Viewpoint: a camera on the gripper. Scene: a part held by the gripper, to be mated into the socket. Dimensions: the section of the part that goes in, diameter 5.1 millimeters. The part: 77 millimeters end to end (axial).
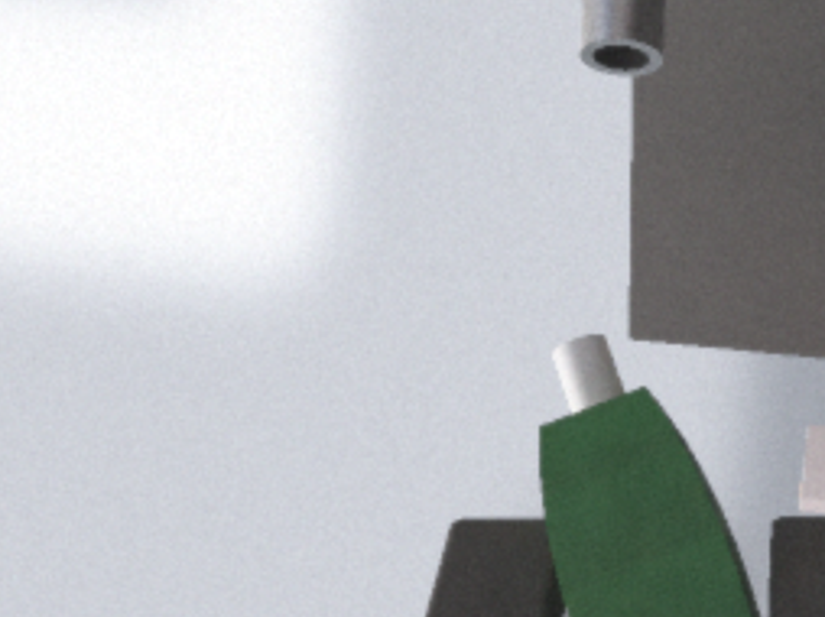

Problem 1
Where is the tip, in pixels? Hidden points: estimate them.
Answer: [578, 344]

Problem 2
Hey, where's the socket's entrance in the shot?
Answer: [621, 58]

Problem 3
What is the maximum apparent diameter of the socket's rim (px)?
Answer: 57 px

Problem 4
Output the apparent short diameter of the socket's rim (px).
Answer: 25 px

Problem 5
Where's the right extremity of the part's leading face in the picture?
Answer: [605, 336]

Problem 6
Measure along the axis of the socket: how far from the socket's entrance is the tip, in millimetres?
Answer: 29.0 mm

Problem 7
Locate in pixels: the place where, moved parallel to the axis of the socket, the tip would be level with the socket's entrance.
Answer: [595, 60]

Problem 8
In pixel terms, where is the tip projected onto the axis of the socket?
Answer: [606, 343]

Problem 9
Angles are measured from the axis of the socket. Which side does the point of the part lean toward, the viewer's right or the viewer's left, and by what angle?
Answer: The viewer's left, 21.0°

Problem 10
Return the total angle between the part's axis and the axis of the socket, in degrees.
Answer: 21.3 degrees
